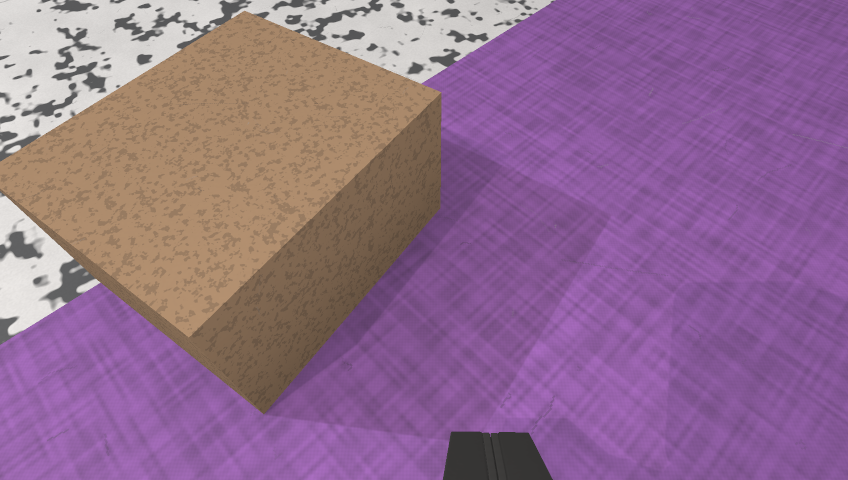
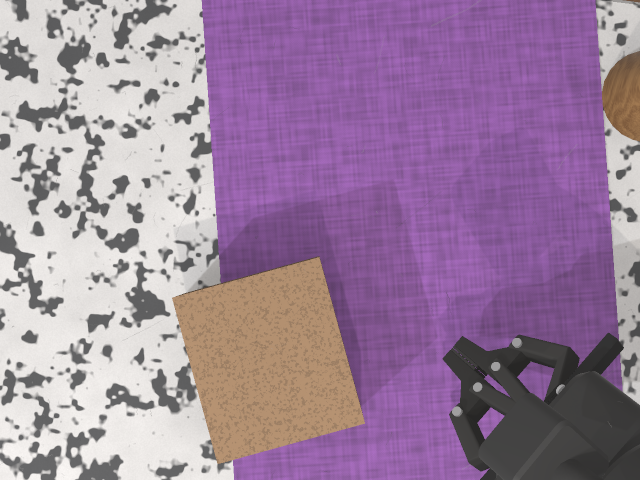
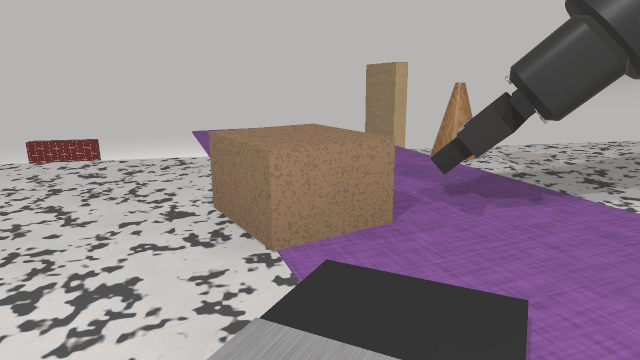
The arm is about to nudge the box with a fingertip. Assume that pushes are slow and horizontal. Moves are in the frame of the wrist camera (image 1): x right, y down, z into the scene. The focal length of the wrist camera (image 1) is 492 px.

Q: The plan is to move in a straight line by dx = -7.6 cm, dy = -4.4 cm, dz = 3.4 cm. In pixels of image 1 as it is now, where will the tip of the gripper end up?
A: [183, 236]

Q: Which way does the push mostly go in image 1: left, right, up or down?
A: left

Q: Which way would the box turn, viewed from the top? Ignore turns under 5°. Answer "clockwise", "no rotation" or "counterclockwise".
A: clockwise

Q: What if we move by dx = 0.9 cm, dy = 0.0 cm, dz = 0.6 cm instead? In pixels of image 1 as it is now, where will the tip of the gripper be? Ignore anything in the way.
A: [528, 448]
